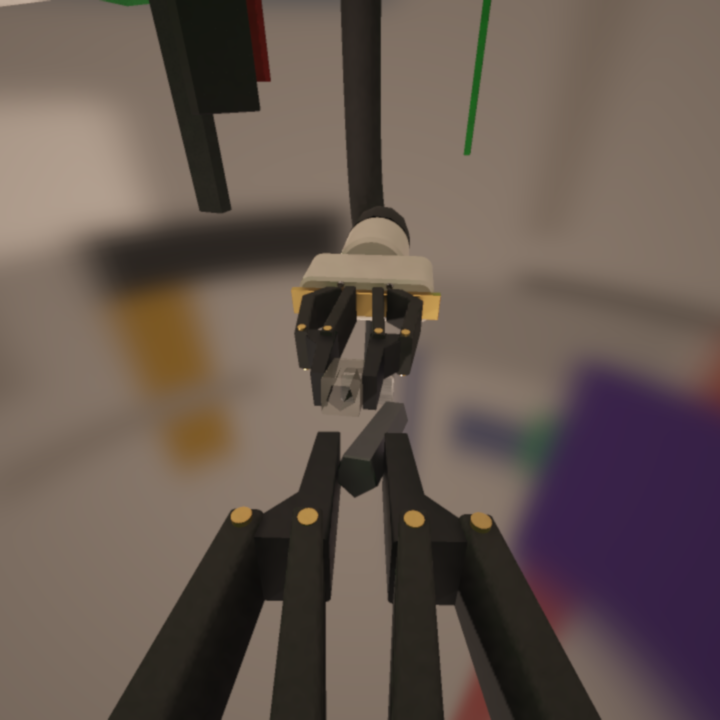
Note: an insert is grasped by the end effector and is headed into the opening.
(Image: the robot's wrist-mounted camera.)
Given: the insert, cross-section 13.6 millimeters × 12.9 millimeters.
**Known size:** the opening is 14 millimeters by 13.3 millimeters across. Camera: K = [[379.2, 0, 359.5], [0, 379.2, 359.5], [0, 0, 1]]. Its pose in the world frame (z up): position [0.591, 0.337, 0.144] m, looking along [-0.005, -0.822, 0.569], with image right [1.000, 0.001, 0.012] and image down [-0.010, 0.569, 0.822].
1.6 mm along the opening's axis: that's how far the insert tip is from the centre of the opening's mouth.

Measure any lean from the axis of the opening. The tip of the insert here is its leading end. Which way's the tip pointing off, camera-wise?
Away from the camera.
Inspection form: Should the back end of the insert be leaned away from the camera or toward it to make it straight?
The back end should be leaned 9° away from the camera.
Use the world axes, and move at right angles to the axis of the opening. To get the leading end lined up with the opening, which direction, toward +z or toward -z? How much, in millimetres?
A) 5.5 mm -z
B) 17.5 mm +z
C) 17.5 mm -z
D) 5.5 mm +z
A
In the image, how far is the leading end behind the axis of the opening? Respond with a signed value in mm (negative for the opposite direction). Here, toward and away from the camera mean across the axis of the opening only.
0.7
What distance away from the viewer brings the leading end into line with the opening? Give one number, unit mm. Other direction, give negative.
-0.7
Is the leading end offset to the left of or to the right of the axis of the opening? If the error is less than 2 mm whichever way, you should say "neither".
right
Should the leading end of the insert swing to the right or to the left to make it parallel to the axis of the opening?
left
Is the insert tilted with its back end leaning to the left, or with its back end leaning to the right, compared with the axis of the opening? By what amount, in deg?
left, 10 degrees
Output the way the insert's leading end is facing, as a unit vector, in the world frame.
[0.24, -0.86, 0.45]
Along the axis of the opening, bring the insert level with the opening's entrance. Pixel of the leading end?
(394,412)
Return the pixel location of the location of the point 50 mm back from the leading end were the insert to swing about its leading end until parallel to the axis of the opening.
(388,476)
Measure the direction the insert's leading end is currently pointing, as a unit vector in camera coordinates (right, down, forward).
[0.25, -0.12, 0.96]
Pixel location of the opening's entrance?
(340,397)
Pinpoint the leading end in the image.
(394,413)
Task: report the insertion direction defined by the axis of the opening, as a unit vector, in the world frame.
[0.12, -0.95, 0.29]
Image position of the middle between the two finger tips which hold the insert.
(361,460)
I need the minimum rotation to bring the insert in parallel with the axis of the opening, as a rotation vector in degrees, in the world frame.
[10, -1, -7]
